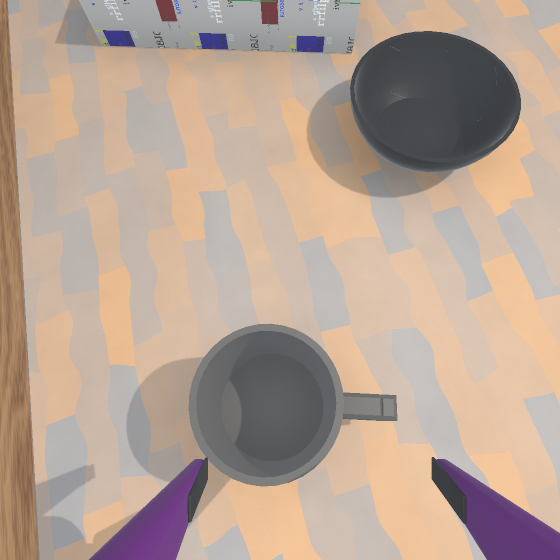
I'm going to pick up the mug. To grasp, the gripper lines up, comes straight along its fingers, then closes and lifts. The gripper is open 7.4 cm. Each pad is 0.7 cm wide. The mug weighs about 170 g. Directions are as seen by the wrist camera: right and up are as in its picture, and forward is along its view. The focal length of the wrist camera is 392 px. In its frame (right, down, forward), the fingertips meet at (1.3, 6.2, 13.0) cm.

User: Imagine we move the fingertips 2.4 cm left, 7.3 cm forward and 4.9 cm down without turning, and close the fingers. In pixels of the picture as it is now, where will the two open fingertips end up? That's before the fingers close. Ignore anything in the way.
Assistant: (188, 494) and (330, 494)

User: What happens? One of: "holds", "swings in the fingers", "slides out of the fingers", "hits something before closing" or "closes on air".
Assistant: closes on air
